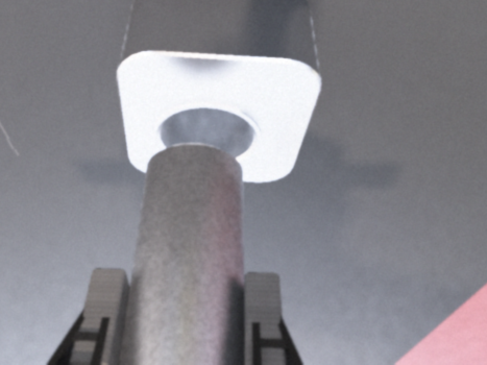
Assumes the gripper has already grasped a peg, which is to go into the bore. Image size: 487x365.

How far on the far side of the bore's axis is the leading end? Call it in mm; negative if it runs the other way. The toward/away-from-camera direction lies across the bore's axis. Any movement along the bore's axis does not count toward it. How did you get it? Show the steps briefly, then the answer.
Leading end at (195,166), bore at (206,140)
Gap along the axis ≈ 21.8 mm
Pushed straight in, it lands at (198,106)
Its miss has a component of 33.0 px towards the camera
Scale that way ≈ 1.92 px/mm
Offset = 33.0 / 1.92 = 17.2 mm
Answer: -17.2
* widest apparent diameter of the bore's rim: 94 px
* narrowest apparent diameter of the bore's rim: 55 px
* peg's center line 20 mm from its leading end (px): (190,233)
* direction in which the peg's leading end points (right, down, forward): [0.05, -0.78, 0.63]
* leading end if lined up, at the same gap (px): (203,197)
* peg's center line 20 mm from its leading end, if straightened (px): (190,233)
